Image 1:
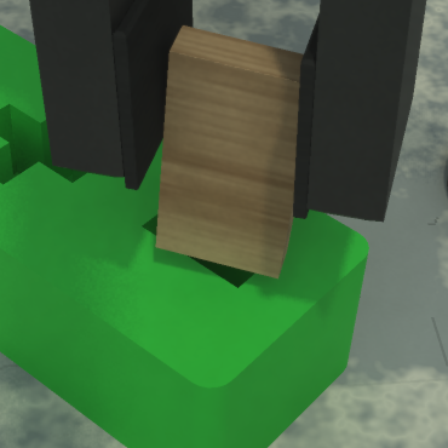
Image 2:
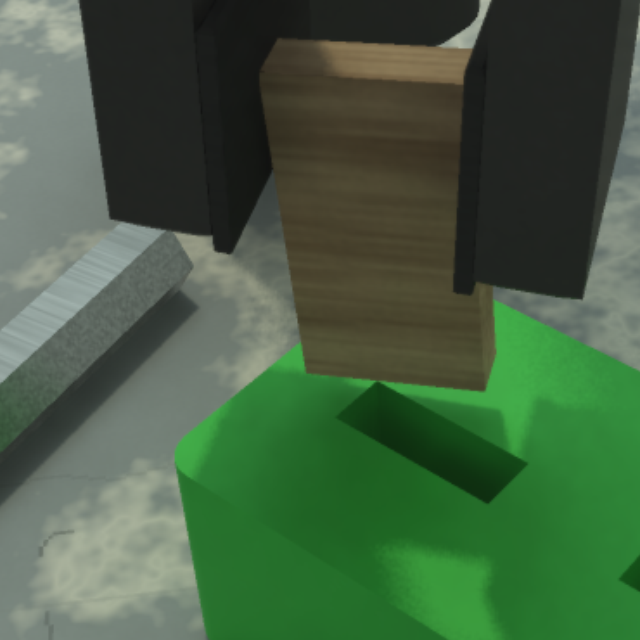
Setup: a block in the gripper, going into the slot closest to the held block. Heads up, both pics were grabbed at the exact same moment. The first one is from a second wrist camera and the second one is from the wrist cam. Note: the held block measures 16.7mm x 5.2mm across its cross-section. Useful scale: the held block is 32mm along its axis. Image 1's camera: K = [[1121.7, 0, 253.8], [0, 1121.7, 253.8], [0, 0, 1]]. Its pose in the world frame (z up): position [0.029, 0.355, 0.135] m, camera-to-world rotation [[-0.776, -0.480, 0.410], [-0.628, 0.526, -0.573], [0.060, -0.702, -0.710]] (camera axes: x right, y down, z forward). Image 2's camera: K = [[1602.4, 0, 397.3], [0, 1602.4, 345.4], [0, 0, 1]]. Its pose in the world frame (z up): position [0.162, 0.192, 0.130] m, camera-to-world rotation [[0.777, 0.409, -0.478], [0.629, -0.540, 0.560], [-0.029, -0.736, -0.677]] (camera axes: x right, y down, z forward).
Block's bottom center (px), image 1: (221, 249)
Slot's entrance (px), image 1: (203, 244)
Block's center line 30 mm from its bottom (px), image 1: (245, 68)
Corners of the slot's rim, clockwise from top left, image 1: (141, 226), (170, 204), (266, 263), (238, 288)
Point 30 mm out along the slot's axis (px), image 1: (210, 67)
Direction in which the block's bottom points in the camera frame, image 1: [-0.11, 0.68, 0.73]
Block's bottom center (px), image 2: (401, 363)
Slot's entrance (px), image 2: (430, 440)
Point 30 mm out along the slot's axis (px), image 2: (424, 172)
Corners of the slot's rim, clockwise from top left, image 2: (334, 417), (376, 380), (529, 463), (488, 504)
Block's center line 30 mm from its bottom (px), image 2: (370, 81)
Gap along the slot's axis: 5 mm
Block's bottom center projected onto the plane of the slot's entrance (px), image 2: (402, 399)
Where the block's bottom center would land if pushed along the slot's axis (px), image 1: (220, 273)
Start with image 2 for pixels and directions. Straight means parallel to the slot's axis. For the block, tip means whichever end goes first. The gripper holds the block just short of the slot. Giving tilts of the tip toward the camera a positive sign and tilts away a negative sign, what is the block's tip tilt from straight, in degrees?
+2°
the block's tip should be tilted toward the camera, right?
no
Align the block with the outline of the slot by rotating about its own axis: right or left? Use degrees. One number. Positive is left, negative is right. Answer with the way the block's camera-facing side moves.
25
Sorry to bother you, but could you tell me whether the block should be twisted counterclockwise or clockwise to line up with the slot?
Clockwise
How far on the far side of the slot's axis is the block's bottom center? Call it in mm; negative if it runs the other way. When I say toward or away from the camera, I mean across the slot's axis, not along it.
5
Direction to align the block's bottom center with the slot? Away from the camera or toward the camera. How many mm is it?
Toward, 5 mm
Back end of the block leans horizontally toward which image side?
Left
